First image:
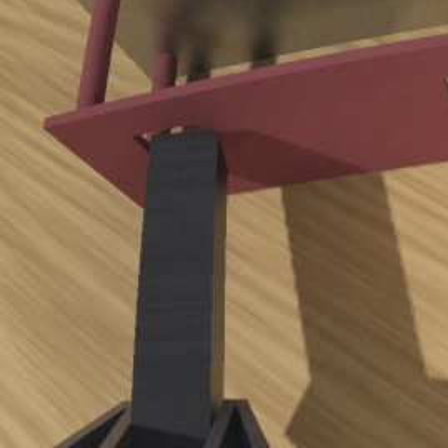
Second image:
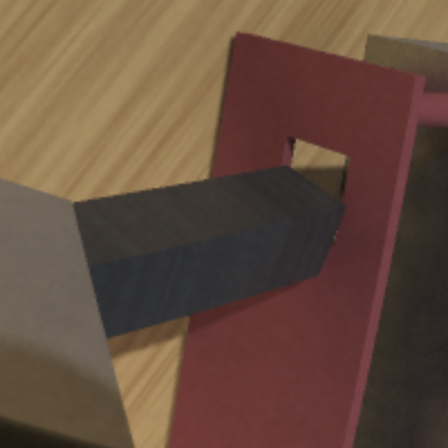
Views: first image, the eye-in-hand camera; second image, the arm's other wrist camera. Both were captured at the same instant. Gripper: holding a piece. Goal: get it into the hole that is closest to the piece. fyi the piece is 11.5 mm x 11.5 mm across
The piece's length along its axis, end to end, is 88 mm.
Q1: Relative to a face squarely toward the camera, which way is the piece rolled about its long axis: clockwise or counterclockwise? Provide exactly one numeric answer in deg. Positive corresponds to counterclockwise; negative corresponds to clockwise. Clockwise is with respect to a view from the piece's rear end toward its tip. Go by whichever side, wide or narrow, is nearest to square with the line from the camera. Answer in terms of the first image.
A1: 13
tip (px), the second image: (304, 219)
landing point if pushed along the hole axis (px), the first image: (191, 136)
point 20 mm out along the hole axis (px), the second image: (204, 193)
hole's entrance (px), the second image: (309, 189)
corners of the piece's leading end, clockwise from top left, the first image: (151, 133), (218, 128), (228, 167), (165, 172)
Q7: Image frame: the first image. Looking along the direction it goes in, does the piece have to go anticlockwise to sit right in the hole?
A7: Yes
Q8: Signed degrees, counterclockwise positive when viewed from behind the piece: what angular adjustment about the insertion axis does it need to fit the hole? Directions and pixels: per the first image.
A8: +16
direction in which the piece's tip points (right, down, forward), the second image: [0.65, -0.04, 0.76]
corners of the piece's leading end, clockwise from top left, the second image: (288, 164), (348, 205), (320, 275), (263, 232)
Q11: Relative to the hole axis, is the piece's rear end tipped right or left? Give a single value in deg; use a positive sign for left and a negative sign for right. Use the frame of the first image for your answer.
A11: 0
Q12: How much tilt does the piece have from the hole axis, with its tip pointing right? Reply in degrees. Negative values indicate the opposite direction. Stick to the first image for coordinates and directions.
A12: 0
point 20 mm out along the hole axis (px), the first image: (172, 251)
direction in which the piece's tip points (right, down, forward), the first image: [-0.07, -0.89, 0.46]
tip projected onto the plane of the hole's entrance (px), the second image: (318, 218)
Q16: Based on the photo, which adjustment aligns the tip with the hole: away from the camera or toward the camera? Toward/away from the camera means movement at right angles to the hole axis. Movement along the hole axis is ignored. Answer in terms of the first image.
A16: away
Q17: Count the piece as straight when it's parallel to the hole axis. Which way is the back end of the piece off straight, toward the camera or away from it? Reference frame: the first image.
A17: Toward the camera, by 8°.
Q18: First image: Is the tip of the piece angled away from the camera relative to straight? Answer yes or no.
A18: yes
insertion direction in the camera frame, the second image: [0.73, 0.05, 0.68]
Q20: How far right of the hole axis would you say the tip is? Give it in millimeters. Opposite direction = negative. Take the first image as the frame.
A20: 1.8
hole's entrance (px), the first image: (180, 147)
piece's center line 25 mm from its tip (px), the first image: (183, 279)
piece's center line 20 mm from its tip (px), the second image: (207, 243)
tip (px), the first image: (190, 151)
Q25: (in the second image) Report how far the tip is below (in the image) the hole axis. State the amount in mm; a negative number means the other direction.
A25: 4.2
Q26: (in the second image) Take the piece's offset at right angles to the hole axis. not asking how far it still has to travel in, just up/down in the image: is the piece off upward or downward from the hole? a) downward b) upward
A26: a
